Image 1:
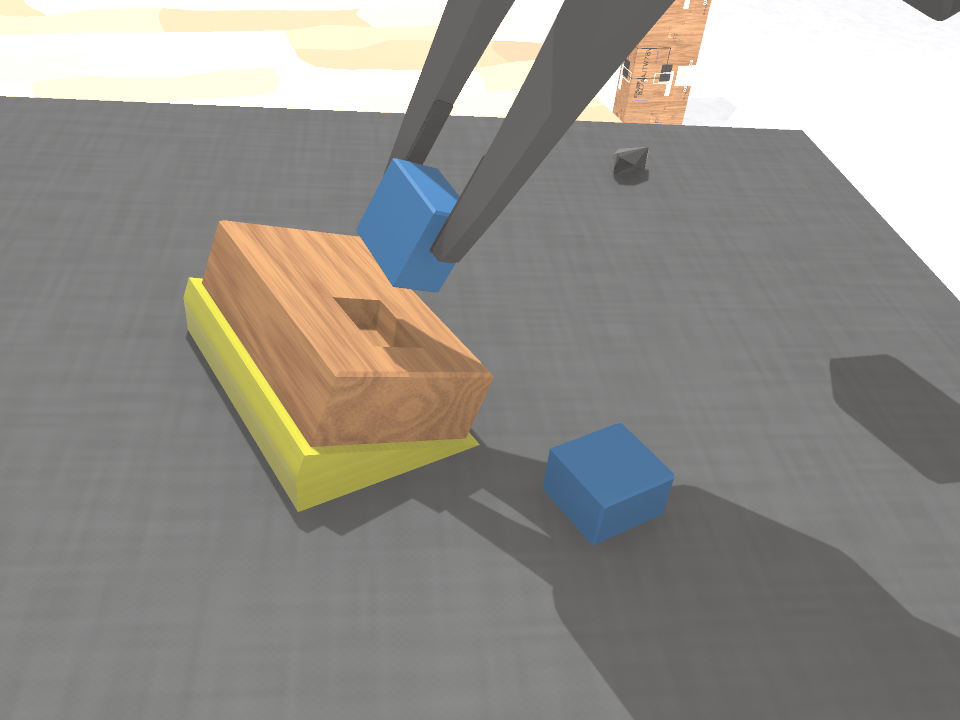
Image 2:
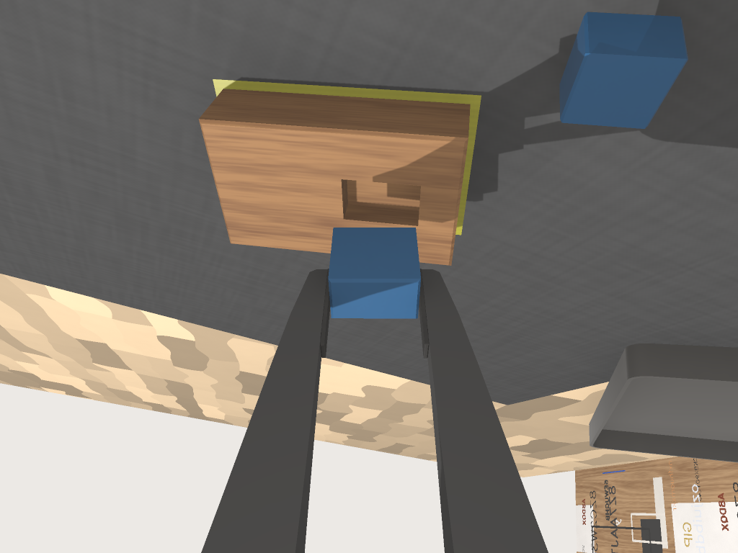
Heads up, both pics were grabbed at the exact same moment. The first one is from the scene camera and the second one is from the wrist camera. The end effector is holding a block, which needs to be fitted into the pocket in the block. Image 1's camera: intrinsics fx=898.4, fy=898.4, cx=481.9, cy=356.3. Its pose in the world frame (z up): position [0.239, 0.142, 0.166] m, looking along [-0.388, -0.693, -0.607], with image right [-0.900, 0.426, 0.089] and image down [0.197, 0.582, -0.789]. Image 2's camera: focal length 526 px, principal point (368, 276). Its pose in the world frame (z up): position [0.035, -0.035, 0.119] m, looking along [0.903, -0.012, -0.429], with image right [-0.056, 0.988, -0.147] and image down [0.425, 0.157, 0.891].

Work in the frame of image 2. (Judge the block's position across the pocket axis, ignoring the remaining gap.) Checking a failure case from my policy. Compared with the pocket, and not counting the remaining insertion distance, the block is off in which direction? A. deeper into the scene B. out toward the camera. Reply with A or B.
A
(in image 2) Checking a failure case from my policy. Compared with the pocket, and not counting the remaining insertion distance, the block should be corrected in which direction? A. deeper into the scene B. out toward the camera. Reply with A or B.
B
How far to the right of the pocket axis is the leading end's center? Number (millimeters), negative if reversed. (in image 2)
1.2
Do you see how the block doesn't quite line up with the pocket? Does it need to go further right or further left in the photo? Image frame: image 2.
It needs to go further left.
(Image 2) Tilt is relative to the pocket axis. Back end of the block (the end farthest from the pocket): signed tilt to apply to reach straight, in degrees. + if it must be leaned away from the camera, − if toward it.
4°
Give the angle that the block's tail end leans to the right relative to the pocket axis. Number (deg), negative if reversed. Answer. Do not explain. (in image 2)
8
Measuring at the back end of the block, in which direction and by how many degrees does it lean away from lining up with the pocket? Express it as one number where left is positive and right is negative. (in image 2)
-8°
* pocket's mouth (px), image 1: (377, 322)
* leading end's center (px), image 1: (395, 262)
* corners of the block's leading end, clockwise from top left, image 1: (358, 233), (398, 240), (434, 292), (392, 286)
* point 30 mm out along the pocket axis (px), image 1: (416, 218)
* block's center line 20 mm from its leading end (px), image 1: (432, 196)
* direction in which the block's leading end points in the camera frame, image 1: [-0.48, 0.74, 0.47]
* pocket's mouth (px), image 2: (380, 203)
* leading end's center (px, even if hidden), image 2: (374, 246)
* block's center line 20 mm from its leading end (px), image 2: (374, 294)
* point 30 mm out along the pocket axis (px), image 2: (364, 269)
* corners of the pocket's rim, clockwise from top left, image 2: (341, 179), (420, 185), (418, 226), (343, 219)
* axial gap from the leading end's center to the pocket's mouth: 18.0 mm
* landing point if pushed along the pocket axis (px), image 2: (383, 208)
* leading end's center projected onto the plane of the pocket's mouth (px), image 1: (372, 323)
